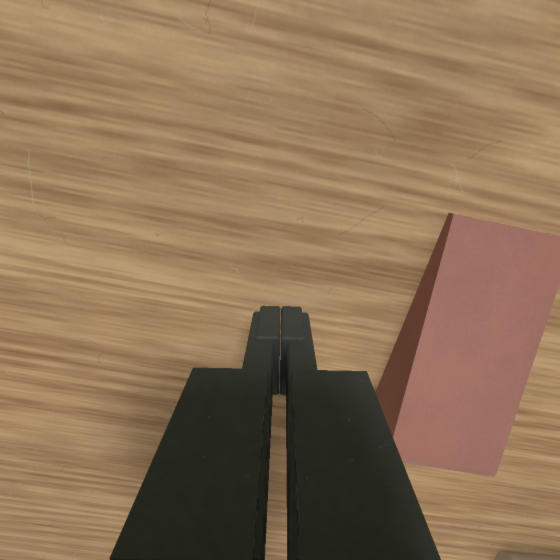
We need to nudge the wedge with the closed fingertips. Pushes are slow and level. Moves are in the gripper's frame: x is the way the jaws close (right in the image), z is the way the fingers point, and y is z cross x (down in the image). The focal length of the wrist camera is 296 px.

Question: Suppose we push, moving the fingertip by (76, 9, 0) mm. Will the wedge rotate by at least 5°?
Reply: Yes

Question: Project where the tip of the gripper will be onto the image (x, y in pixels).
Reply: (495, 358)

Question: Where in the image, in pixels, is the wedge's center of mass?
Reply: (453, 371)
